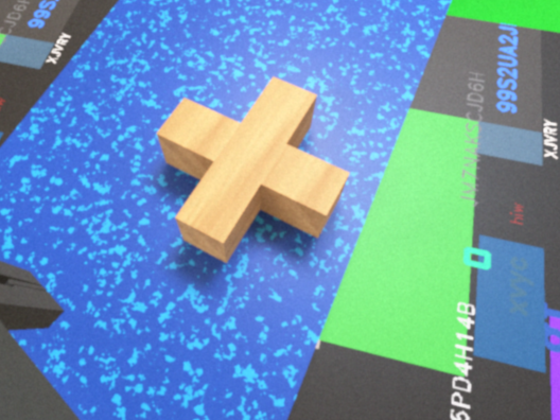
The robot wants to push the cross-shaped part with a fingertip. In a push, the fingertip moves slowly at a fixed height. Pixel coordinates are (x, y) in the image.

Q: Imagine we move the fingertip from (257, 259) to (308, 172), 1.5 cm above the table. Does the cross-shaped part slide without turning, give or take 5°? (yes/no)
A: no
